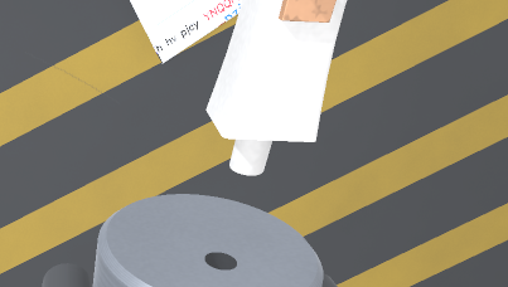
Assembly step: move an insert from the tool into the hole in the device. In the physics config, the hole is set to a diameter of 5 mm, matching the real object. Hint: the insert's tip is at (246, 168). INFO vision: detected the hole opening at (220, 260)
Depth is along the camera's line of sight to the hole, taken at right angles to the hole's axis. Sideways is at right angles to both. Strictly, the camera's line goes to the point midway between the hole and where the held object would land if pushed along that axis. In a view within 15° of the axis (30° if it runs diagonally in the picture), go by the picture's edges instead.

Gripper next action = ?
It's lined up and straight, so slide it straight in.
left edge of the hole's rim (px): (204, 257)
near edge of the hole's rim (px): (218, 269)
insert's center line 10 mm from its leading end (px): (265, 96)
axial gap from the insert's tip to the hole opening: 15.6 mm
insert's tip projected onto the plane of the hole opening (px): (220, 260)
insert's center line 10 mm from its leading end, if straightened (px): (265, 96)
